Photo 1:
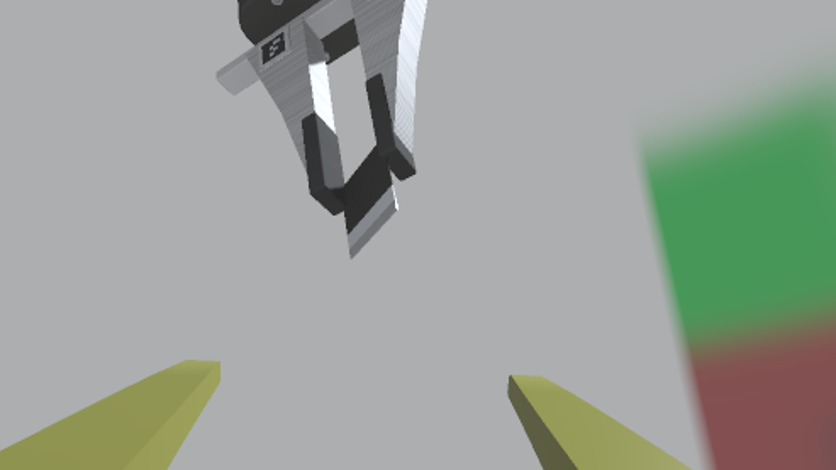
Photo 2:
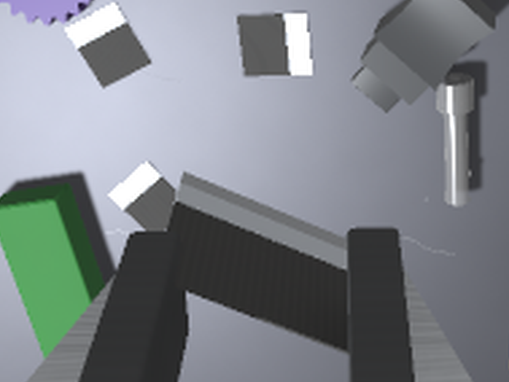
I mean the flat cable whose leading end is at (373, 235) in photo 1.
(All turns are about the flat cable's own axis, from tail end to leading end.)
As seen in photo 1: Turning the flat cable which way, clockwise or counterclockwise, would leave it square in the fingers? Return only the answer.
Clockwise
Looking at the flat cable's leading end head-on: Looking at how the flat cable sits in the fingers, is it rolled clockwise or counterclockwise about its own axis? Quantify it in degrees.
26° counterclockwise
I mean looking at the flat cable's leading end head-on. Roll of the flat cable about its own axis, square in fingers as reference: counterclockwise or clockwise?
Counterclockwise
